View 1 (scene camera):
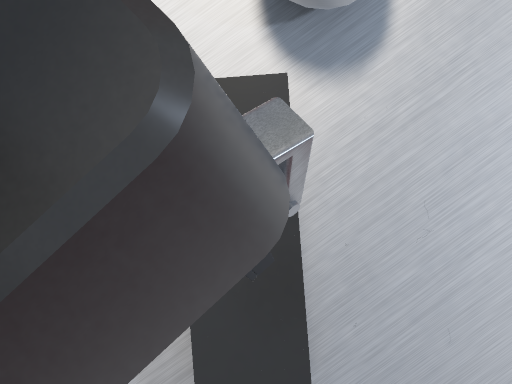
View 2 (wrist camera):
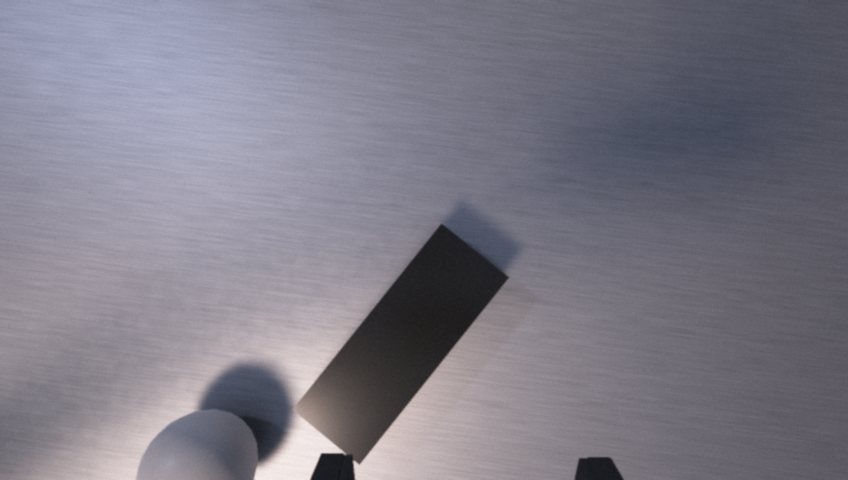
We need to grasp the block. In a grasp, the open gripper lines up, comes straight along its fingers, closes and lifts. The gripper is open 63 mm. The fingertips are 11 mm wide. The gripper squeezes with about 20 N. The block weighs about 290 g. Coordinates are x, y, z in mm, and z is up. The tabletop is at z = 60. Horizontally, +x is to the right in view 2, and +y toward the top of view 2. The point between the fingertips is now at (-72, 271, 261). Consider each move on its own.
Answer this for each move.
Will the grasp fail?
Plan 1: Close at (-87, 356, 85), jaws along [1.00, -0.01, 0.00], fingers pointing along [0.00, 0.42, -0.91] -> Yes.
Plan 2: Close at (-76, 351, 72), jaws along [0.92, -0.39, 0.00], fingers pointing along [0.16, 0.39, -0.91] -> Yes.
